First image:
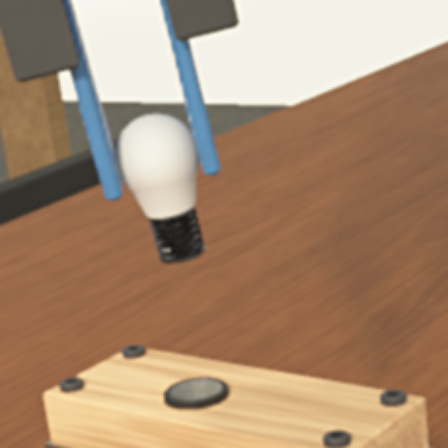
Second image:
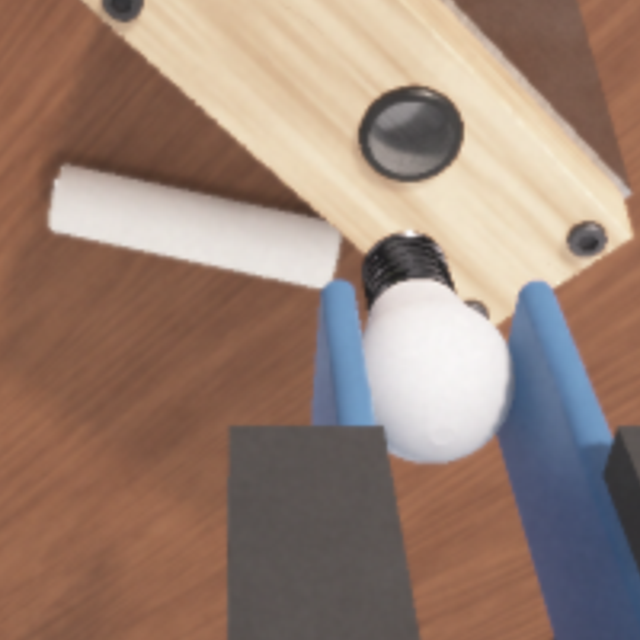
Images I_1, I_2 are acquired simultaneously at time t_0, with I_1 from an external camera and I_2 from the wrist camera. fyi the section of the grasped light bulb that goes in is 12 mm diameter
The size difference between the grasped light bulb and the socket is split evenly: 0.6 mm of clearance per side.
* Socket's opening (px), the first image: x=195, y=389
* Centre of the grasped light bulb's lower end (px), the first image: x=183, y=255
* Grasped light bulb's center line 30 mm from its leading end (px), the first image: x=151, y=135
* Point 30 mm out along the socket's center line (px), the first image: x=180, y=276
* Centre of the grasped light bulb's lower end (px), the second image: x=403, y=265
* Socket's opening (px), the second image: x=410, y=139
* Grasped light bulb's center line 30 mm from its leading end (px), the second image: x=436, y=409
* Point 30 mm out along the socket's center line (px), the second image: x=411, y=245
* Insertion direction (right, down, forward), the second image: [0.12, -0.65, 0.75]
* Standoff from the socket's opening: 0.035 m
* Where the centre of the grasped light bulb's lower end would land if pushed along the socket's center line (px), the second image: x=403, y=138
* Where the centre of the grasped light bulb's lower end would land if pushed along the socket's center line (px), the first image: x=200, y=388
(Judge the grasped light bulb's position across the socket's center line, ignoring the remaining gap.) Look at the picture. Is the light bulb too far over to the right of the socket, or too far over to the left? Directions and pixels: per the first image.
right
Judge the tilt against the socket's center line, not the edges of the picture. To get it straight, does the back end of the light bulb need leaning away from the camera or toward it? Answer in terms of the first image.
Away from the camera
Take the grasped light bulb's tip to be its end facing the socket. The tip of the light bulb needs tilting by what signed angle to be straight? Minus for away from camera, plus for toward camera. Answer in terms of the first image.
+2°
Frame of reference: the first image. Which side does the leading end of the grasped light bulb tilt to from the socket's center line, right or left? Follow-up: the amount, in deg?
Right, 7°
